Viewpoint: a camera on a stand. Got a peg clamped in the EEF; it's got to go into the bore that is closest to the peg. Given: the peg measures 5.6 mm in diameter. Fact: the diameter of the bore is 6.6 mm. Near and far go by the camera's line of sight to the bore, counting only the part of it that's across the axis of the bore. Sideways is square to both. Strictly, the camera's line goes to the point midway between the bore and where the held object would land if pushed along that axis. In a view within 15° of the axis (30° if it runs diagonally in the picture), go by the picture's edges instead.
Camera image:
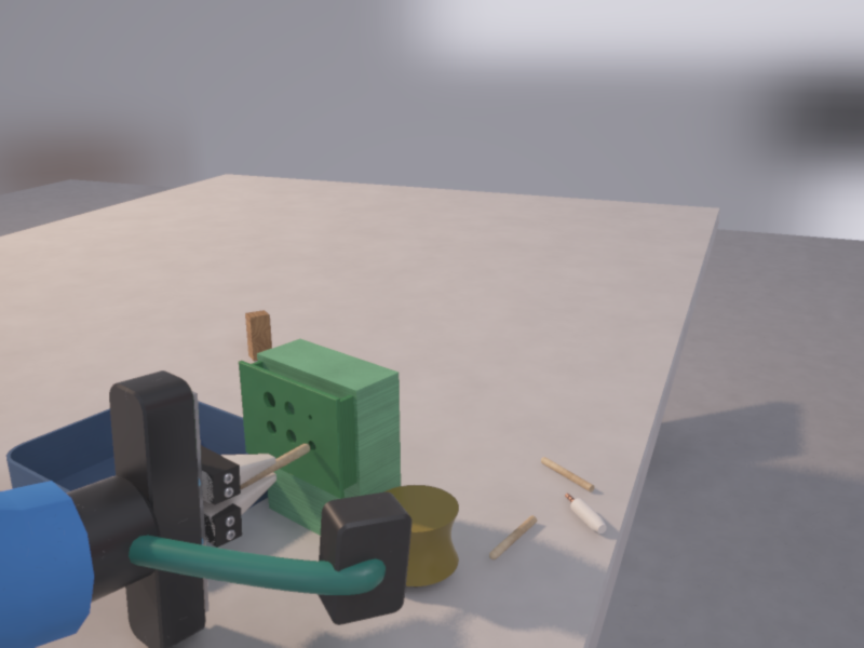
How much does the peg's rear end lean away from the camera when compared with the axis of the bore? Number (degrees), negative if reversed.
2

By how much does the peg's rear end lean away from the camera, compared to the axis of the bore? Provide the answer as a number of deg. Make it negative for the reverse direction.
2
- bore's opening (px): [311, 445]
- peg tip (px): [308, 446]
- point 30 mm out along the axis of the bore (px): [272, 464]
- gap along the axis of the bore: 1 mm
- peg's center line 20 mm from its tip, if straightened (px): [282, 459]
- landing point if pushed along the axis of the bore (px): [310, 446]
